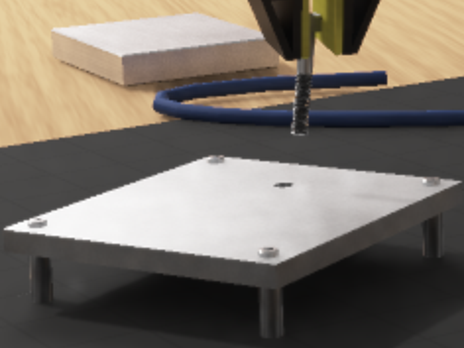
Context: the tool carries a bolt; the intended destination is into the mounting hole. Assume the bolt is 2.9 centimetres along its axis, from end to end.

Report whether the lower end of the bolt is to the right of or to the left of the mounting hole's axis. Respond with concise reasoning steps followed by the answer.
Tip at (299, 133), mounting hole at (283, 184)
Gap along the axis ≈ 13.2 mm
Pushed straight in, it lands at (301, 187)
Its miss has a component of 17.8 px to the right
Scale that way ≈ 4.15 px/mm
Offset = 17.8 / 4.15 = 4.3 mm
=> right
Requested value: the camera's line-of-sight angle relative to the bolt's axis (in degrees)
80°
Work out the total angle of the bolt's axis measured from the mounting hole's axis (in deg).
7°
